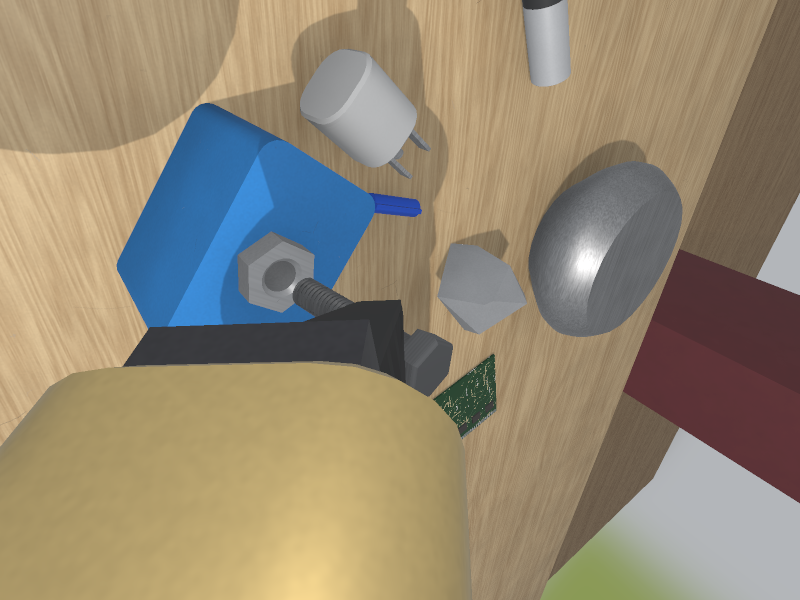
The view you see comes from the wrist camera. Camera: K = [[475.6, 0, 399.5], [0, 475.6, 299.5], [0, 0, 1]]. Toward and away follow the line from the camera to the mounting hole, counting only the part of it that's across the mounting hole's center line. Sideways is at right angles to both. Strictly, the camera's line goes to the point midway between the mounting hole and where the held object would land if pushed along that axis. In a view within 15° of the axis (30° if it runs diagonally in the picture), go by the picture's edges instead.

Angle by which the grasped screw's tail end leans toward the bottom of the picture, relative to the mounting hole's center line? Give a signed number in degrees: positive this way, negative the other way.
-8

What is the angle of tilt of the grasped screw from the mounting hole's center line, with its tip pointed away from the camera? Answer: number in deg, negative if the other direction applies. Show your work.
If it were straight, the grasped screw would be seen about 40° from end-on
It's seen about 44° from end-on
Its tail end leans 44 - 40 = 4° further from the camera, so its tip points nearer to the camera
Answer: -4

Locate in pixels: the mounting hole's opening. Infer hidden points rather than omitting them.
(282, 278)

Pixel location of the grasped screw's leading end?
(304, 291)

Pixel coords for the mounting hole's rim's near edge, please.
(272, 268)

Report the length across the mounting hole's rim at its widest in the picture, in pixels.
34

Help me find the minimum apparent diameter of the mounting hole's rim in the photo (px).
28

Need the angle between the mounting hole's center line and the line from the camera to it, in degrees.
37

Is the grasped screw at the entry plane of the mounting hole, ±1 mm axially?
No

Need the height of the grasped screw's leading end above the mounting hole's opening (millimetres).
10.2

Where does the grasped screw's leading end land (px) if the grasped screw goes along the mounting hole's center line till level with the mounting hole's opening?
(286, 274)

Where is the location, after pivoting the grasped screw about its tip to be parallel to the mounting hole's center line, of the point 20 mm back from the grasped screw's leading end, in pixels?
(346, 330)

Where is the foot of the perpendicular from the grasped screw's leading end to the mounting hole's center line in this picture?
(300, 295)
